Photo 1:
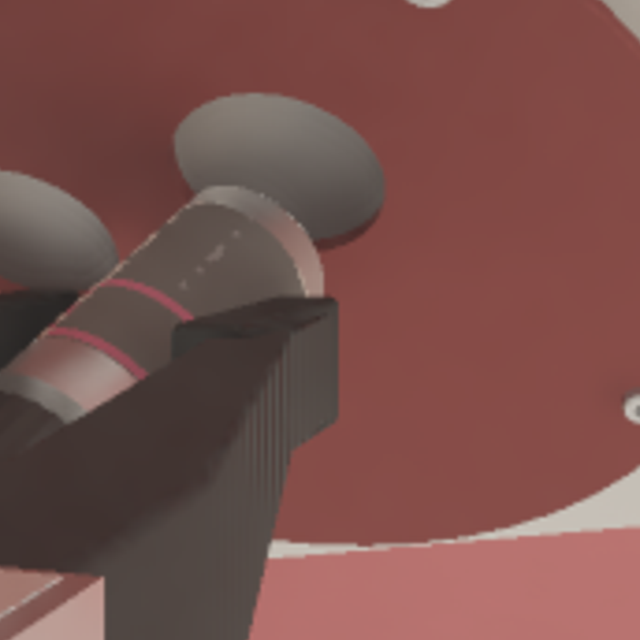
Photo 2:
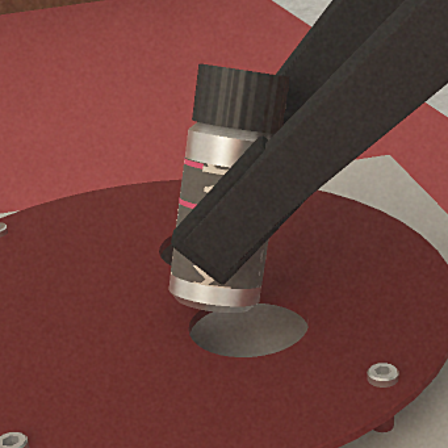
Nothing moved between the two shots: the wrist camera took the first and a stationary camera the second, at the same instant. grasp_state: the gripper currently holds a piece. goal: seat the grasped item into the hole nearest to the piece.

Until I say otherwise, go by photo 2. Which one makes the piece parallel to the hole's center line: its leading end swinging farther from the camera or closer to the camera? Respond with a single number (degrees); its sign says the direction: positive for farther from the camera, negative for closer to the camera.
17
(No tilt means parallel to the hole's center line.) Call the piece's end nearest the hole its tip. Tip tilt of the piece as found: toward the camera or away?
As found, the tip is tilted 17° toward the camera.
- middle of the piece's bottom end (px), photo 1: [261, 247]
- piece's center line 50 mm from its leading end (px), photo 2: [243, 80]
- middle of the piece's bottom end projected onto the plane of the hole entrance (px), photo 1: [269, 223]
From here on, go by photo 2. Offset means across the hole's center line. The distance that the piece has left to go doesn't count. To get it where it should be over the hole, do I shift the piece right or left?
right
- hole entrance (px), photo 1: [276, 178]
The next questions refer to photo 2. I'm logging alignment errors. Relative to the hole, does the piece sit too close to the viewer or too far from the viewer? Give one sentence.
It sits too far from the viewer.
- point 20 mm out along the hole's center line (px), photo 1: [237, 301]
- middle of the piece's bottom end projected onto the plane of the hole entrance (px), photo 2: [214, 319]
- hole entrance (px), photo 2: [248, 324]
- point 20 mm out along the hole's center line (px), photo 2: [243, 246]
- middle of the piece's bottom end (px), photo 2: [212, 303]
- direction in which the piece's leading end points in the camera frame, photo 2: [-0.14, 0.95, 0.28]
